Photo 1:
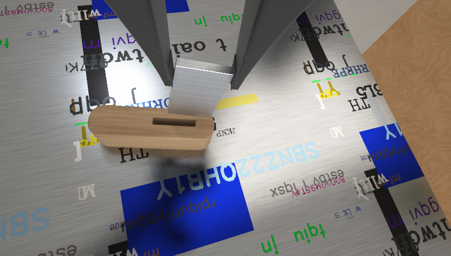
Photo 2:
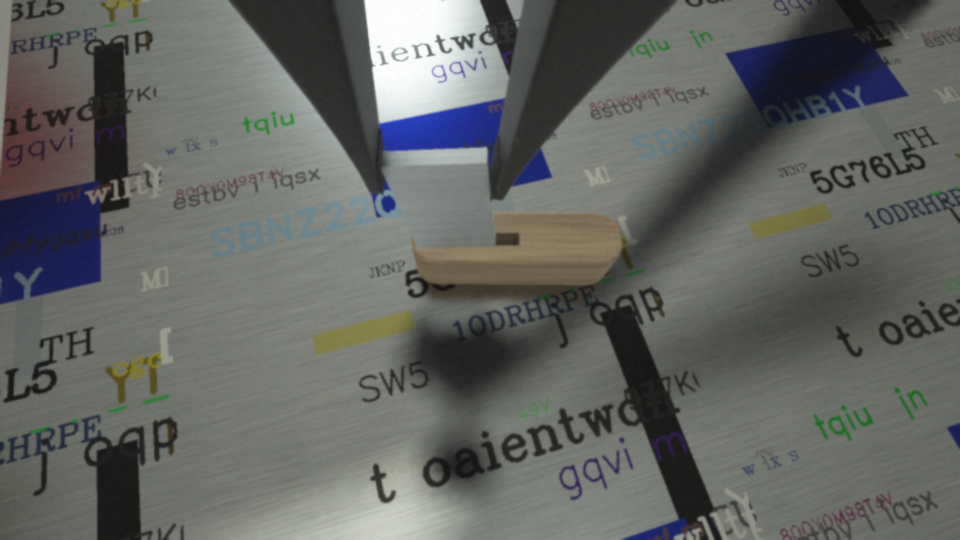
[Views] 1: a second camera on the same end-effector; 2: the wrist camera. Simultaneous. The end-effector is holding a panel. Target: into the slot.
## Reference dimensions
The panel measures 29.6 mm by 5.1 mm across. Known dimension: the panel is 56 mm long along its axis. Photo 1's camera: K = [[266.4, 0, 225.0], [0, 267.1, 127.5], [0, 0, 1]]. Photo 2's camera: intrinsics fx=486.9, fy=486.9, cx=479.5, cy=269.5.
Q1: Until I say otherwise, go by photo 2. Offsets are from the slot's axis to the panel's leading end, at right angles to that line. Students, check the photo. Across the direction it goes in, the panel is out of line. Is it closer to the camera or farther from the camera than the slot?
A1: Closer
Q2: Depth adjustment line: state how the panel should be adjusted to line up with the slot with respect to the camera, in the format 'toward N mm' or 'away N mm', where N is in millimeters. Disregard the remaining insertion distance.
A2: away 5.2 mm
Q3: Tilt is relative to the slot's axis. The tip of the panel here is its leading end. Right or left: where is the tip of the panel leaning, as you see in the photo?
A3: right
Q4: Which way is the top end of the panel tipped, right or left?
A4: It's tipped left.
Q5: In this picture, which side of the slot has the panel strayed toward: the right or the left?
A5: It has strayed toward the left.
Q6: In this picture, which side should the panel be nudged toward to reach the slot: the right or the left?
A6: It should be nudged toward the right.
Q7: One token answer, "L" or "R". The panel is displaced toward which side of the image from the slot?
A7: L
